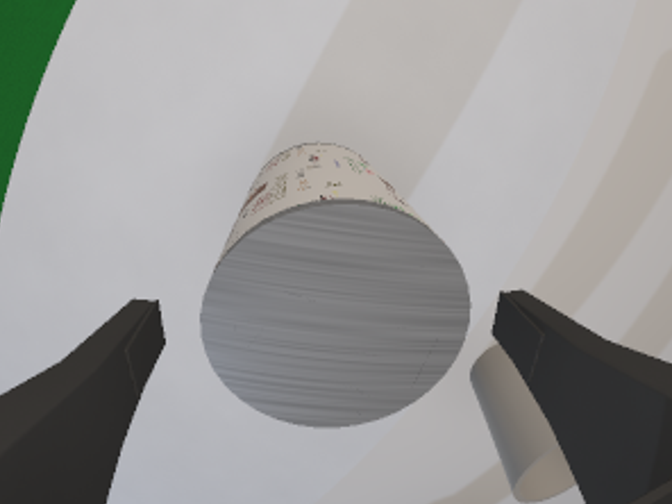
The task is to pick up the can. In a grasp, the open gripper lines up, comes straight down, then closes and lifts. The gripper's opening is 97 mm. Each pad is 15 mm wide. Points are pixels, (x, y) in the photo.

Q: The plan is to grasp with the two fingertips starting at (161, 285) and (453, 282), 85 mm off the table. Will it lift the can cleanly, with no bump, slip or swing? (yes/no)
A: yes
